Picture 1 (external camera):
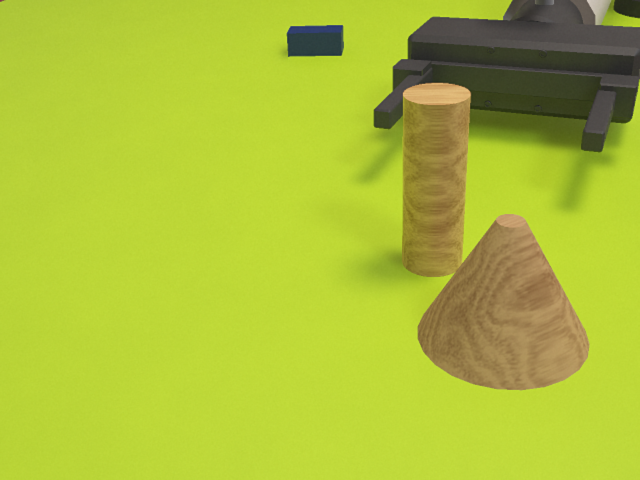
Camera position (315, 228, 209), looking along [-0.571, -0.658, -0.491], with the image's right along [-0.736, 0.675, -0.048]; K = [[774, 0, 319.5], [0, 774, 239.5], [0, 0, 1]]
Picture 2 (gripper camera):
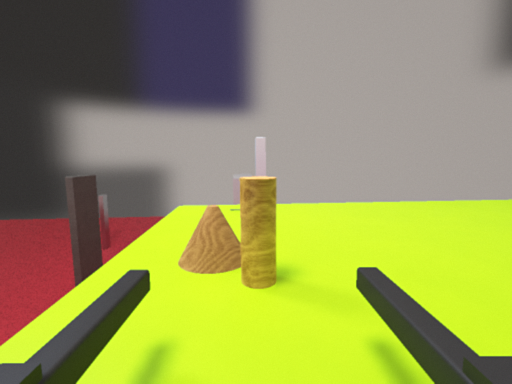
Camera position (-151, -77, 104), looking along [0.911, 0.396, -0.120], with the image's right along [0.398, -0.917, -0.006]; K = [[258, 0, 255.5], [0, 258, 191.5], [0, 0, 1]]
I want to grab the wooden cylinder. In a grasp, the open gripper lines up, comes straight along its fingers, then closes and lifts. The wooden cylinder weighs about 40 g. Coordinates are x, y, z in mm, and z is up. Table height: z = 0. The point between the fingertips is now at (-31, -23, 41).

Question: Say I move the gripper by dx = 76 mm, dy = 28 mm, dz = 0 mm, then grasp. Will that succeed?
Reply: Yes
